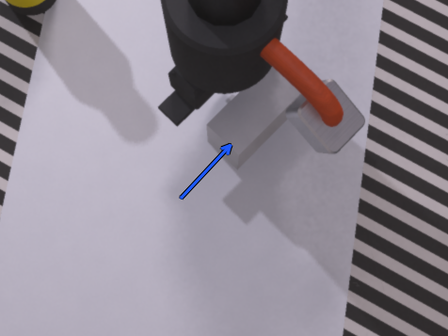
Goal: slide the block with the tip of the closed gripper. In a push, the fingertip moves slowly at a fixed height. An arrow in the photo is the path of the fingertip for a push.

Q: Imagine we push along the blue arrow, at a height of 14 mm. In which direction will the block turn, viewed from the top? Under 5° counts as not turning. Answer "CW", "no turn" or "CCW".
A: no turn
